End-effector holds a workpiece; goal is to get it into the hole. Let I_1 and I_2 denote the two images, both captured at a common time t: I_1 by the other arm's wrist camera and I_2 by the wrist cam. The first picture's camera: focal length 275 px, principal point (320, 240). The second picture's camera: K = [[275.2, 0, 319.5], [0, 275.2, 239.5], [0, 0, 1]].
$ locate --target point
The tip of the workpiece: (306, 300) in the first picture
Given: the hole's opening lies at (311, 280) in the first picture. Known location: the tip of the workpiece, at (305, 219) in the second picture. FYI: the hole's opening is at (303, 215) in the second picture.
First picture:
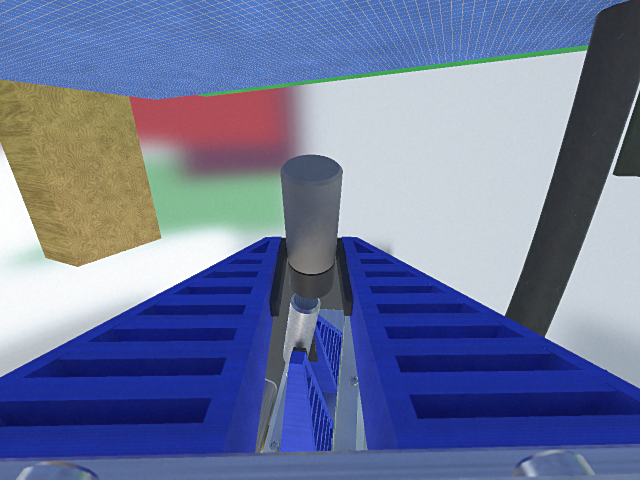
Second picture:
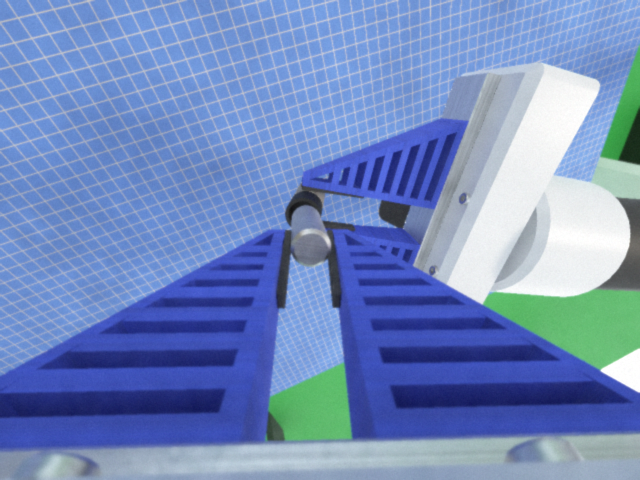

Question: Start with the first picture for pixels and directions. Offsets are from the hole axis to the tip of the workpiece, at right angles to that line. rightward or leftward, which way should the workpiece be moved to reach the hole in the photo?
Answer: rightward
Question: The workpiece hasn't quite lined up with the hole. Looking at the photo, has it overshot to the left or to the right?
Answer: It has overshot to the left.
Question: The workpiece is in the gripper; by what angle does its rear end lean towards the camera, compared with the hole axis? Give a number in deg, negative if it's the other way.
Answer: +7
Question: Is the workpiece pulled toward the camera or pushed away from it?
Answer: pulled
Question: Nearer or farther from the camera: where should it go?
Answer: farther
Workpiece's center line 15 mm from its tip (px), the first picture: (300, 328)
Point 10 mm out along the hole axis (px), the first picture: (311, 299)
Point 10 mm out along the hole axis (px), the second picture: (299, 224)
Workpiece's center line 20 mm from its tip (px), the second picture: (308, 234)
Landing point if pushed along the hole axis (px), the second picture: (308, 212)
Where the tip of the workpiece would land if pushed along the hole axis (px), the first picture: (305, 285)
